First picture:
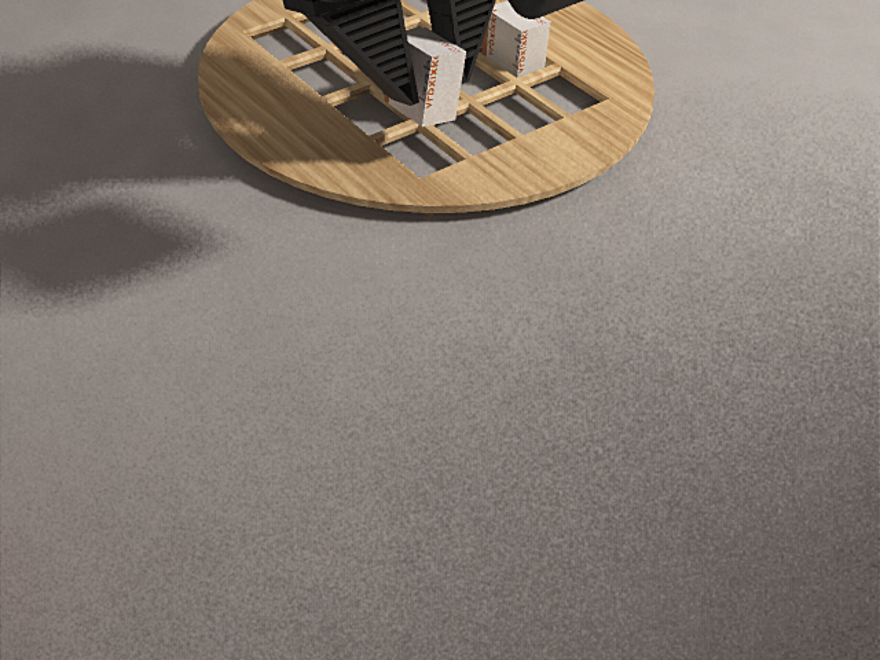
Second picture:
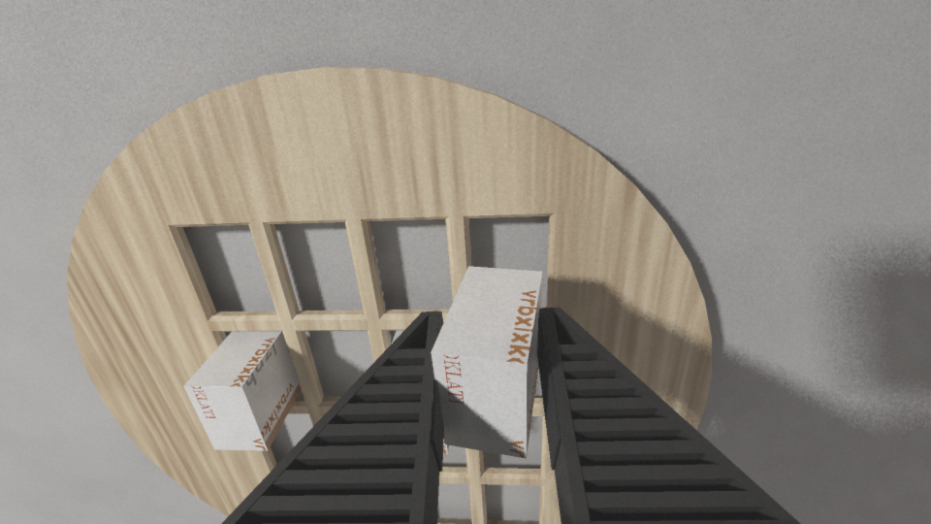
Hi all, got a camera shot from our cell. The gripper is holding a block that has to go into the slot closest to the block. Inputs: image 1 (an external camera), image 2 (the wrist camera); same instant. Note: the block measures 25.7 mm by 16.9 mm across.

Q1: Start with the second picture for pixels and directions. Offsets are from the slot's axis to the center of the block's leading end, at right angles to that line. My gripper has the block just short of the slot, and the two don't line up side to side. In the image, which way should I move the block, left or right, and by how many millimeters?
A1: Right, 1 mm
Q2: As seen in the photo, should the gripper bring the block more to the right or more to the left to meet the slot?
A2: It should bring it more to the right.
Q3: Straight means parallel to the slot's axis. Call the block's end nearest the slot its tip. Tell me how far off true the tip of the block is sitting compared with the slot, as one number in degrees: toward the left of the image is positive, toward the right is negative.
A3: -10.1°
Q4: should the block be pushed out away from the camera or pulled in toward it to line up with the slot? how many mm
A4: pulled in toward the camera, 3 mm
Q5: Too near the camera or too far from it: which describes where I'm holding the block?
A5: Too far from it.
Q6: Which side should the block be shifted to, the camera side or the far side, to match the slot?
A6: The camera side, 3 mm.
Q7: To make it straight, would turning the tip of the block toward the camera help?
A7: No
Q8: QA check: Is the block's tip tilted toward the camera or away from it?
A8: The tip is tilted 3.4° toward the camera.
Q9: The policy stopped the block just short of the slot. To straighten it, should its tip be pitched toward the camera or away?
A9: Its tip should be pitched away from the camera.
